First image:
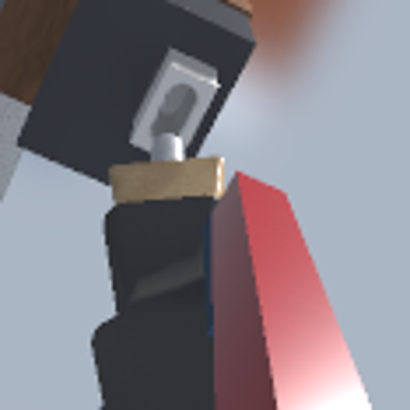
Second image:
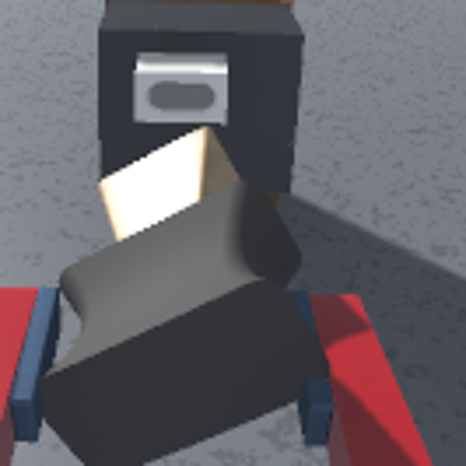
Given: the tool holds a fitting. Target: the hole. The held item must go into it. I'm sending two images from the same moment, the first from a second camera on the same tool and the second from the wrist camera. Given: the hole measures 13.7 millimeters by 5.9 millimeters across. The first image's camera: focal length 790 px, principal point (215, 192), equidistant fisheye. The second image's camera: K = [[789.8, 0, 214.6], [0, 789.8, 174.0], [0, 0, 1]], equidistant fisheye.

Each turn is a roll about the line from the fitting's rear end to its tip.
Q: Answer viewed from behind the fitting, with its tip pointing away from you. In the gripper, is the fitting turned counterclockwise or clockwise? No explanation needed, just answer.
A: counterclockwise
